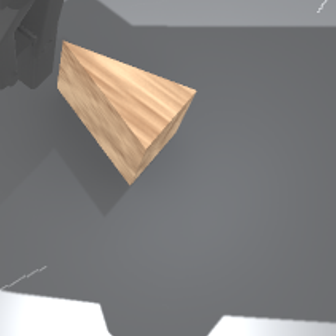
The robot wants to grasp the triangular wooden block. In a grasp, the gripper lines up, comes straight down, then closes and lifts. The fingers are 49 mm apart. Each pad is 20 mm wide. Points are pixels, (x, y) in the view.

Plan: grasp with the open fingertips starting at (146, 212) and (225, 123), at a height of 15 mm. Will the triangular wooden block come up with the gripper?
No
